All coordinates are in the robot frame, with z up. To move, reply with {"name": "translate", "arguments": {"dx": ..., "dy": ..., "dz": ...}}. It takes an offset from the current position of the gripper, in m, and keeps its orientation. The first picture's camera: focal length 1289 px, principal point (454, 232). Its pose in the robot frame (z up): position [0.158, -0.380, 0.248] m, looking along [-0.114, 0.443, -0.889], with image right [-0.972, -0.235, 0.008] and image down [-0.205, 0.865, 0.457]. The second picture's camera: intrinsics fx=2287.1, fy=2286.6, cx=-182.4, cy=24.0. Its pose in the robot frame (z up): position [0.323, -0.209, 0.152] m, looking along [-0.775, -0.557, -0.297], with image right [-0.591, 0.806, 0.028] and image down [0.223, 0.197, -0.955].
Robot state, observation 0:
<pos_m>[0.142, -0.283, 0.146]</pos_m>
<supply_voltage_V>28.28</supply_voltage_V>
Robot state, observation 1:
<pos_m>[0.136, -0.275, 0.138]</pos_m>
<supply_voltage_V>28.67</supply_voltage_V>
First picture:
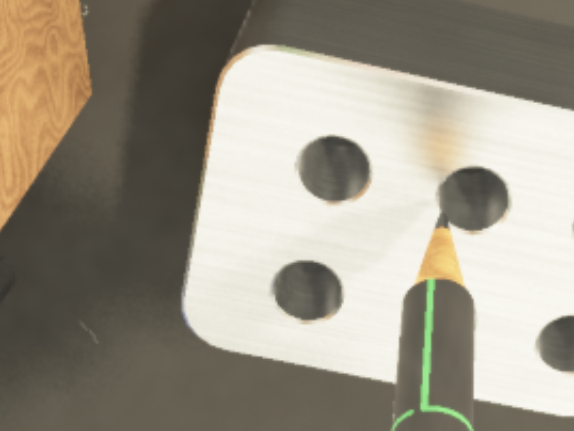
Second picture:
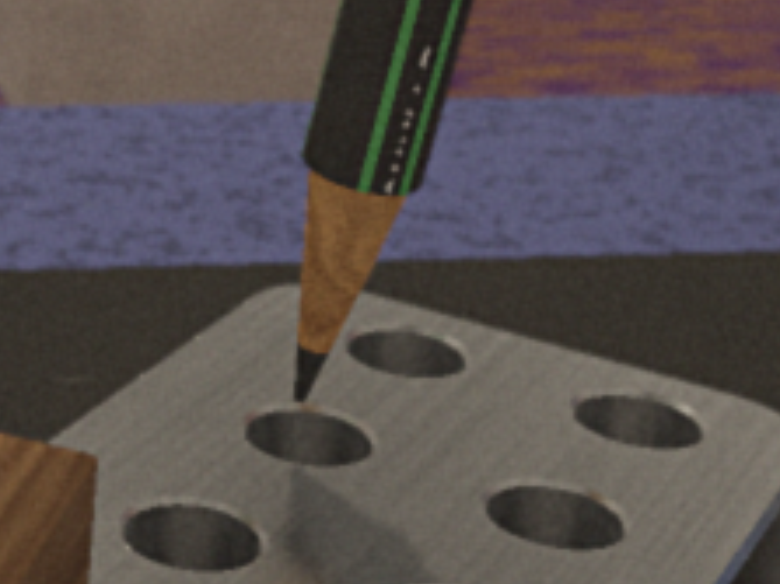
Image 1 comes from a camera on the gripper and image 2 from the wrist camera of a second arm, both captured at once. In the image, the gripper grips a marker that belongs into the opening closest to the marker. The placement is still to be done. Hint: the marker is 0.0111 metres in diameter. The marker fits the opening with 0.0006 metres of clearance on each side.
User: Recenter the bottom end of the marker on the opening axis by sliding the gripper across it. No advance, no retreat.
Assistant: {"name": "translate", "arguments": {"dx": -0.005, "dy": -0.001, "dz": 0.000}}
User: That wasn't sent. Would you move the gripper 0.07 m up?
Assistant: {"name": "translate", "arguments": {"dx": 0.000, "dy": 0.000, "dz": 0.070}}
